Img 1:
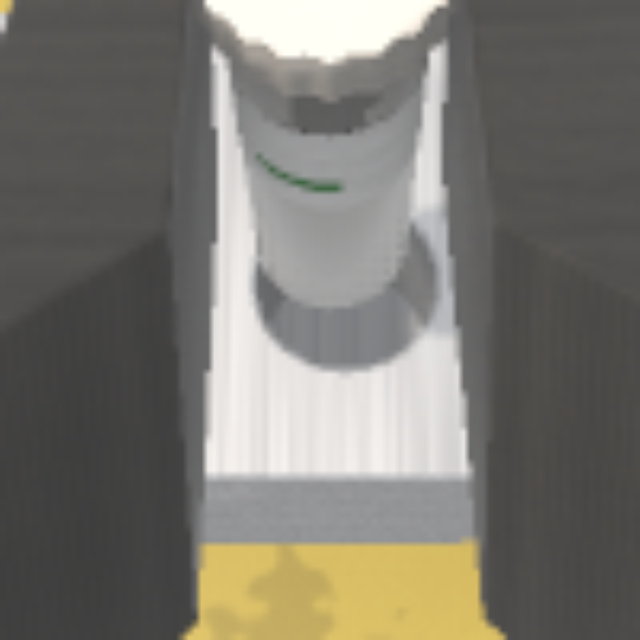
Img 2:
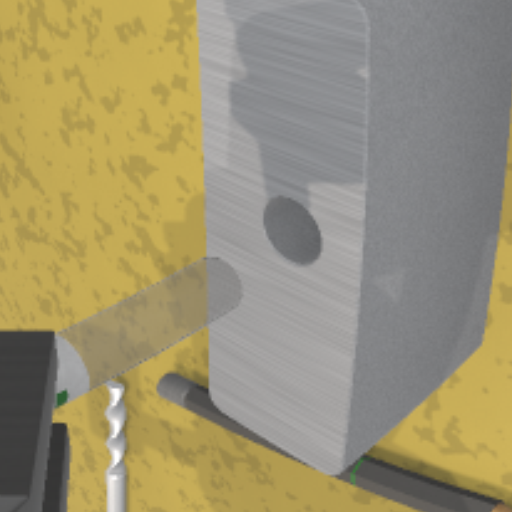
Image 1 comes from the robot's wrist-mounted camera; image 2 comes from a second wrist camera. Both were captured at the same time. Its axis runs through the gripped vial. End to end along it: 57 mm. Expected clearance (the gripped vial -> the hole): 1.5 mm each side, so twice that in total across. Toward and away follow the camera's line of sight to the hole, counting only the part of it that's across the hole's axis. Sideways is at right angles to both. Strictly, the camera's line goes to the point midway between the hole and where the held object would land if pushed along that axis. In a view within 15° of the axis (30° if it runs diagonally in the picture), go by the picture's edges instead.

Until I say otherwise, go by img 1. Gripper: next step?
It's lined up and straight, so guide it straight in.
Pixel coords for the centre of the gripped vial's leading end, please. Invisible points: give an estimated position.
(331, 240)
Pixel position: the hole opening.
(346, 281)
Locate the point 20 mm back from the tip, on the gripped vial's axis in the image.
(330, 159)
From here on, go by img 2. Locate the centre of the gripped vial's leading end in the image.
(222, 281)
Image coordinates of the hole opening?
(290, 231)
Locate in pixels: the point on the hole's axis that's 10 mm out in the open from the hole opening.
(245, 259)
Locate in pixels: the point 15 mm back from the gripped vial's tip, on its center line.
(143, 325)
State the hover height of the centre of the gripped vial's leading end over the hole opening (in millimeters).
16
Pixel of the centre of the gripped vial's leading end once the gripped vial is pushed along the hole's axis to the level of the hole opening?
(293, 237)
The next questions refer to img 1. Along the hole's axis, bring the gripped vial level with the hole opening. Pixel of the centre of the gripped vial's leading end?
(332, 290)
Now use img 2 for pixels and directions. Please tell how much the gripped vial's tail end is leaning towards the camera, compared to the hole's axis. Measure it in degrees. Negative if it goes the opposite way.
0.0
